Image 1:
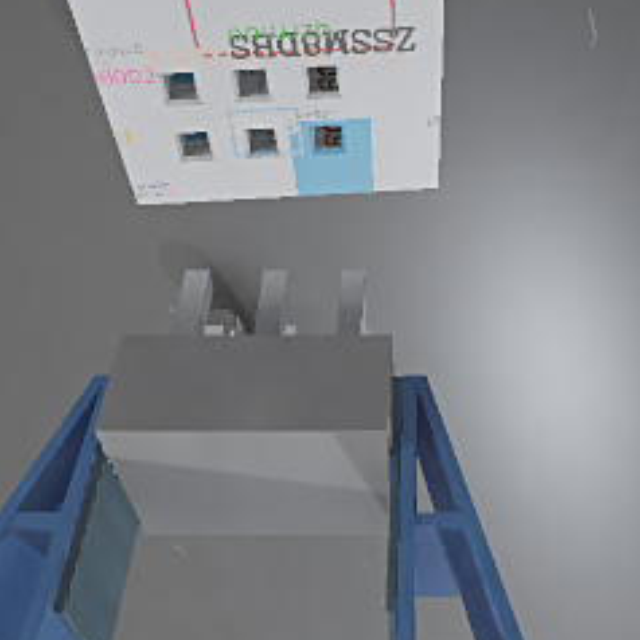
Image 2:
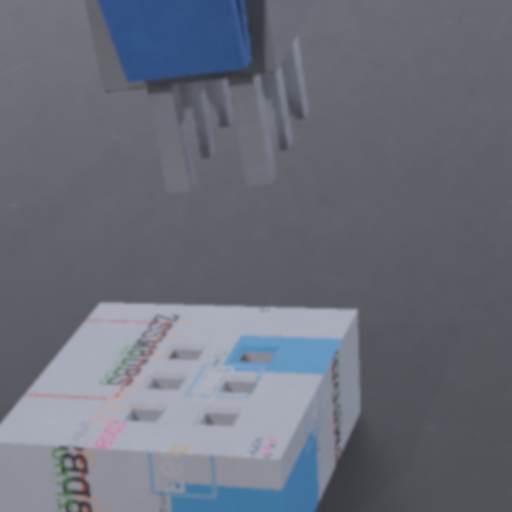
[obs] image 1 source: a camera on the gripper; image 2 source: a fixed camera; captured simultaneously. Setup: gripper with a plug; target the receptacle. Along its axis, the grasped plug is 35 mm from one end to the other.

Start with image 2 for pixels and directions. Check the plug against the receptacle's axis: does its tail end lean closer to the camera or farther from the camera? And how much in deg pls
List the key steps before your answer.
If it were straight, the plug would be seen about 73° from end-on
It's seen about 69° from end-on
Its tail end leans 73 - 69 = 4° closer to the camera, so its leading end points farther from the camera
Final answer: Closer, 4°
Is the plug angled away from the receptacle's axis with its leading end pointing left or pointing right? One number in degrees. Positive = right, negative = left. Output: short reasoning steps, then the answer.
Leading end at [240, 150]
10 mm back along its center line: [229, 88]
If it were straight, that would be at [236, 85]
The difference has a component of 7.6 px left
At about 6.82 px/mm, that's 7.6 / 6.82 = 1.1 mm
Its tail end leans asin(1.1 / 10) = 6° that way, so its leading end points right
Final answer: 6
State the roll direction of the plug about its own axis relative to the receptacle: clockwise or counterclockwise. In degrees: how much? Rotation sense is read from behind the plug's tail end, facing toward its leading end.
Counterclockwise, 1°
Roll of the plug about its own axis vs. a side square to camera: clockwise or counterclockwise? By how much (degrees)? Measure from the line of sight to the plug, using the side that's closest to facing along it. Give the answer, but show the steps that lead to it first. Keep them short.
Across its leading end, its midline runs from [190, 155] to [290, 145]
Square to the camera, that would run from [188, 160] to [291, 139]
So it's rolled about 17° clockwise
Final answer: Clockwise, 17°
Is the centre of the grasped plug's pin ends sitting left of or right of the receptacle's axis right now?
Right
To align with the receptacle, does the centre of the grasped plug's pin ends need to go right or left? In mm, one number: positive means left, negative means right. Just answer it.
8.3
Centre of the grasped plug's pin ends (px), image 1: [282, 307]
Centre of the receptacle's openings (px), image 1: [257, 115]
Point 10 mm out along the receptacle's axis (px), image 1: [257, 153]
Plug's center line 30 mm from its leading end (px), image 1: [260, 458]
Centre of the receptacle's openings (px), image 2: [200, 382]
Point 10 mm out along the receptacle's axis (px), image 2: [196, 325]
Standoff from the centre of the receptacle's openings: 37.6 mm
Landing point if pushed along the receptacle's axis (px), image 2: [252, 377]
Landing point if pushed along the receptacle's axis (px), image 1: [279, 150]
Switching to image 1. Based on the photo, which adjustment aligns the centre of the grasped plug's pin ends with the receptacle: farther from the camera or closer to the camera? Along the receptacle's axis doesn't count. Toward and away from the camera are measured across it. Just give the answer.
Closer
